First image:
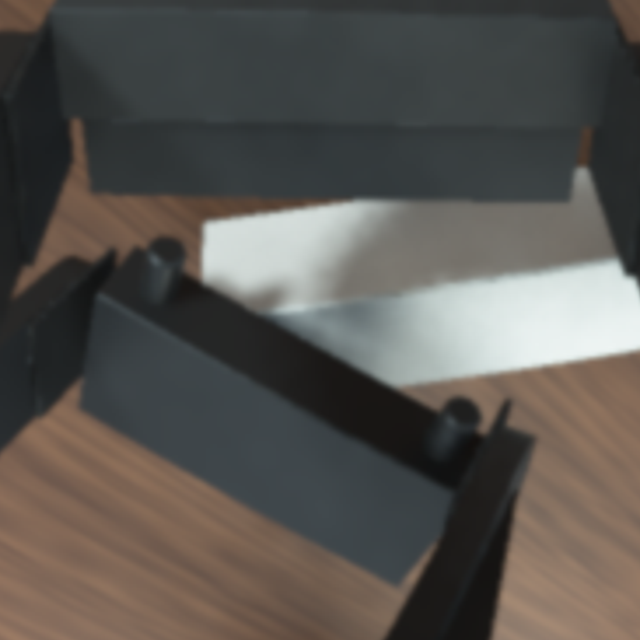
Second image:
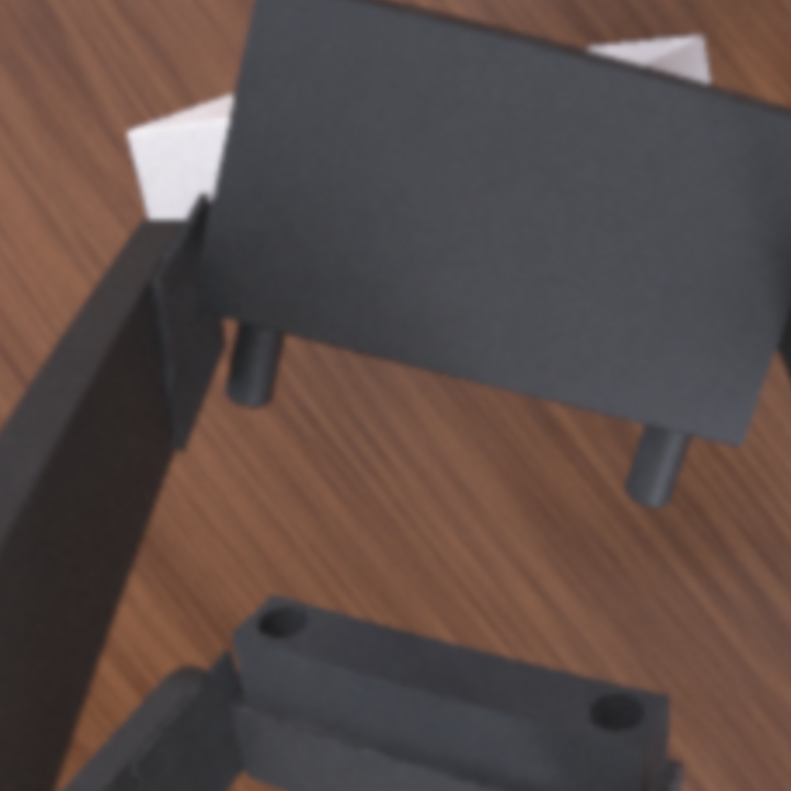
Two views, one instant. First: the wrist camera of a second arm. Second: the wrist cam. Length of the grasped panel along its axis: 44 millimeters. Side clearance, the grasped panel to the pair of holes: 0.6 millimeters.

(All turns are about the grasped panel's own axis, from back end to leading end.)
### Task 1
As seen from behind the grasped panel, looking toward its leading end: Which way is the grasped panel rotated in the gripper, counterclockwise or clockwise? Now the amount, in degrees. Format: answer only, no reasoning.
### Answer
clockwise, 1°
